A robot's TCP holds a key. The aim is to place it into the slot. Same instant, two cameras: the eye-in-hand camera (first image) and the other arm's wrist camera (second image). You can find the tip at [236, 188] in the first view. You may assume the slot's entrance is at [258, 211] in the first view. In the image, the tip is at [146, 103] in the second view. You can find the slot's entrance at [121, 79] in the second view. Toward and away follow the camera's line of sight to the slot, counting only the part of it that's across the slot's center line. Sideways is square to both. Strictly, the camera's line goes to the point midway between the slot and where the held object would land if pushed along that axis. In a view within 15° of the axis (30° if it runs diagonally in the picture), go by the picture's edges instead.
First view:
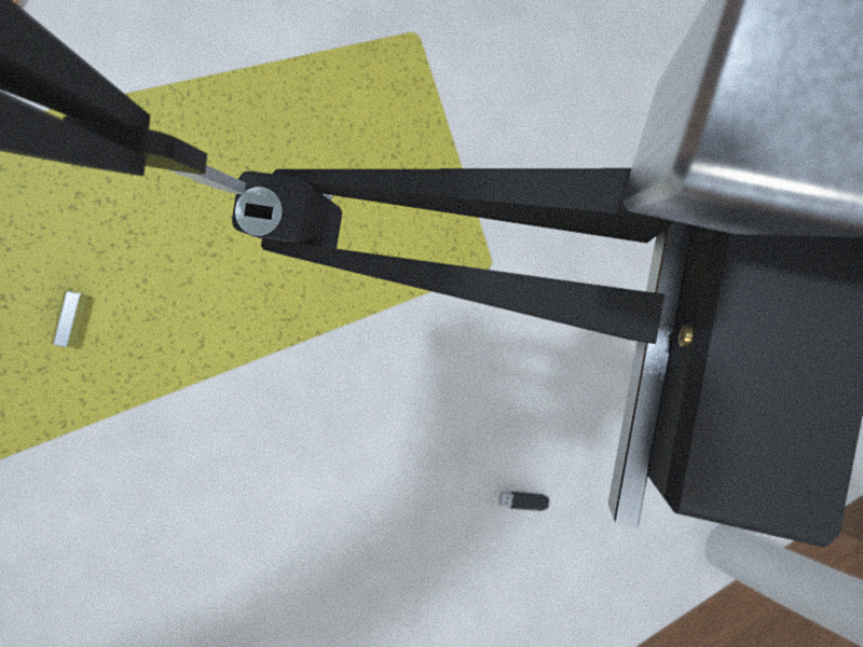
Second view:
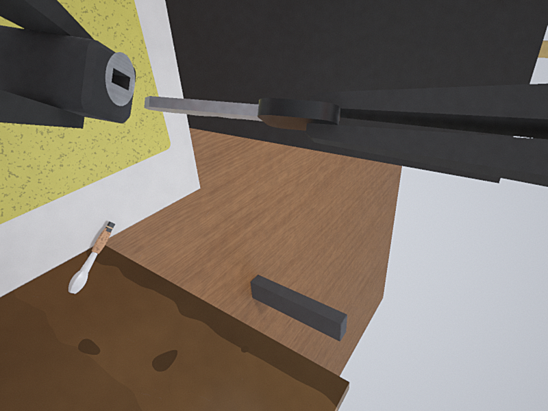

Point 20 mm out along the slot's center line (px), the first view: [219, 193]
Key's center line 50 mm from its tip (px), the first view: [111, 136]
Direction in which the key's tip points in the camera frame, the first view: [0.03, -0.09, 1.00]
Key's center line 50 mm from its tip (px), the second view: [332, 119]
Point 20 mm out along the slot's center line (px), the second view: [195, 92]
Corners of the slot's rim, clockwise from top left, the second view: [113, 67], [130, 77], [128, 90], [111, 82]
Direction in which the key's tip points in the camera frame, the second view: [-0.97, -0.14, 0.19]
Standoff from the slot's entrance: 5.5 mm
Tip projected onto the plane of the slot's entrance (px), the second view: [127, 100]
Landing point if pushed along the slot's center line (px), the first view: [246, 193]
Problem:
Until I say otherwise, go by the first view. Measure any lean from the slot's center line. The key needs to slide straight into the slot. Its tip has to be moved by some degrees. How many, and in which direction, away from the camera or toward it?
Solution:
6 degrees, toward the camera.
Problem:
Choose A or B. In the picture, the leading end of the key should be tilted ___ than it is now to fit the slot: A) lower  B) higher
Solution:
A
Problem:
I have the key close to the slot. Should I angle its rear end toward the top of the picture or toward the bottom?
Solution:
Top
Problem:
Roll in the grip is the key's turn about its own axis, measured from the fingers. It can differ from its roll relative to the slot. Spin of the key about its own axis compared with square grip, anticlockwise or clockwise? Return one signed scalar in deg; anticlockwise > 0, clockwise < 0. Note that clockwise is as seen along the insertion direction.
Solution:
0
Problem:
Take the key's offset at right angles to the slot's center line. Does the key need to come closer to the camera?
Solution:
Yes.
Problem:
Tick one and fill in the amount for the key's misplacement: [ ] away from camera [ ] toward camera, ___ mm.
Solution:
Away from camera, 5.3 mm
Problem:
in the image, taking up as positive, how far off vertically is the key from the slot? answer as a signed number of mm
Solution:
+2.9 mm
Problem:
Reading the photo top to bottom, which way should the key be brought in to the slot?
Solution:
Toward the bottom
